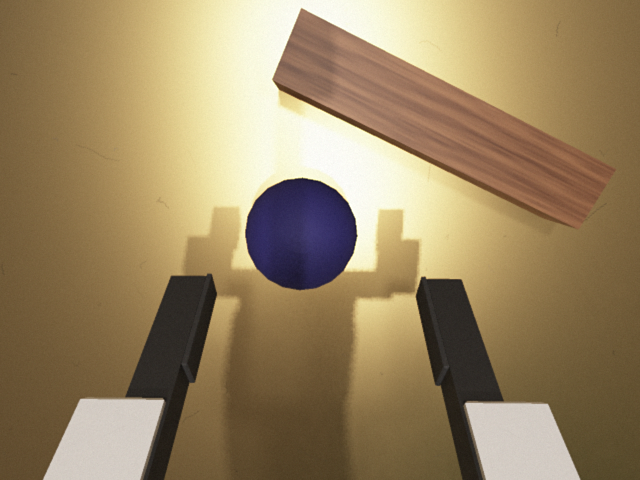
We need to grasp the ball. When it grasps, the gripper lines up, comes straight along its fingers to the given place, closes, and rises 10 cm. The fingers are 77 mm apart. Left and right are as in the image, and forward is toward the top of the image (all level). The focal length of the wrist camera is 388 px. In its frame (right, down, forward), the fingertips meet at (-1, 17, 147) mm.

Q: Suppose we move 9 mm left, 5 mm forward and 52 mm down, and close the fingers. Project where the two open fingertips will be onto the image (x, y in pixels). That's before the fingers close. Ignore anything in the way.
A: (222, 239) and (374, 241)

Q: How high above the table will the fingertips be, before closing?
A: 36 mm

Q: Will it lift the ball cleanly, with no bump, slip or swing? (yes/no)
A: yes

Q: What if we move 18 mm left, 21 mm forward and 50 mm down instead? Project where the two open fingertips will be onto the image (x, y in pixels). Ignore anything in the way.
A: (202, 208) and (359, 210)

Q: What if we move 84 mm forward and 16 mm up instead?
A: (182, 27) and (448, 31)

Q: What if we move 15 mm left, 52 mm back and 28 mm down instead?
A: (205, 366) and (365, 368)

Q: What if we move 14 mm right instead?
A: (251, 283) and (454, 286)
